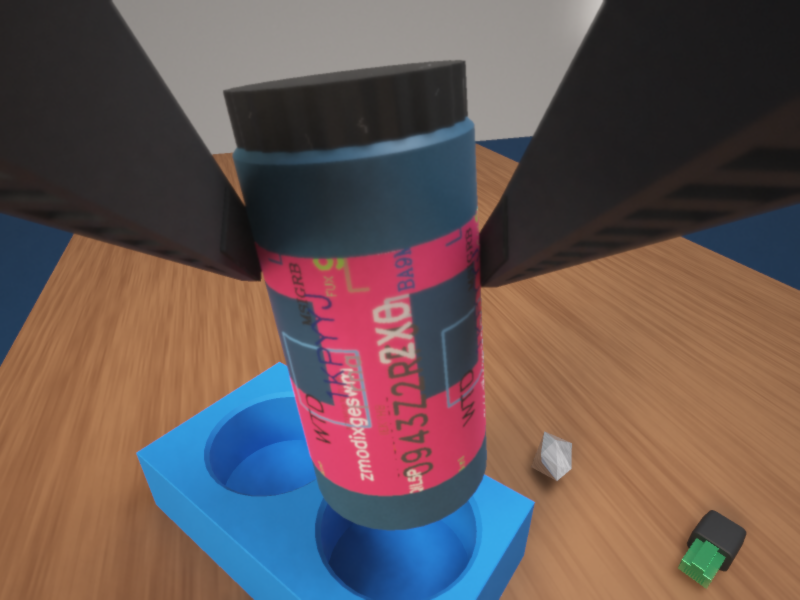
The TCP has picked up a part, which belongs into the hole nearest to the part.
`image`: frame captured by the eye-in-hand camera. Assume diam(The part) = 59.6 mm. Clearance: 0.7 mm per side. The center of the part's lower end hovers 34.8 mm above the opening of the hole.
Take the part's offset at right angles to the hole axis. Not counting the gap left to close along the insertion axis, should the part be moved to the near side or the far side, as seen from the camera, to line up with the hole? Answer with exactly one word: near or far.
far

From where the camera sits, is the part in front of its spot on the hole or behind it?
in front

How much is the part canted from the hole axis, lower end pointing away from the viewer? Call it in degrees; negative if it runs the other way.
-3

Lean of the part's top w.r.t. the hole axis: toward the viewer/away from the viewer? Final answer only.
Away

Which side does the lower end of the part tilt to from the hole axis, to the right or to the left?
Right

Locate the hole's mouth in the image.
[398, 519]

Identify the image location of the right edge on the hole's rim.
[476, 518]

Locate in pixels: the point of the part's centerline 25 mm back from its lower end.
[393, 404]

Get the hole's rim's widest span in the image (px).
157

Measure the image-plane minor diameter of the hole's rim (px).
140

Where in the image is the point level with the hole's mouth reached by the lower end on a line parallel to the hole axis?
[401, 522]
